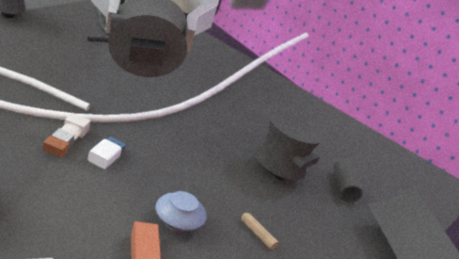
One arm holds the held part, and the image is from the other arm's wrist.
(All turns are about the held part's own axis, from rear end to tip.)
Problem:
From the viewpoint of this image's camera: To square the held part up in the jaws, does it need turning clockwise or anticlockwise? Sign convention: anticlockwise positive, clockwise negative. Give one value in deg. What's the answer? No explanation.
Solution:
-6
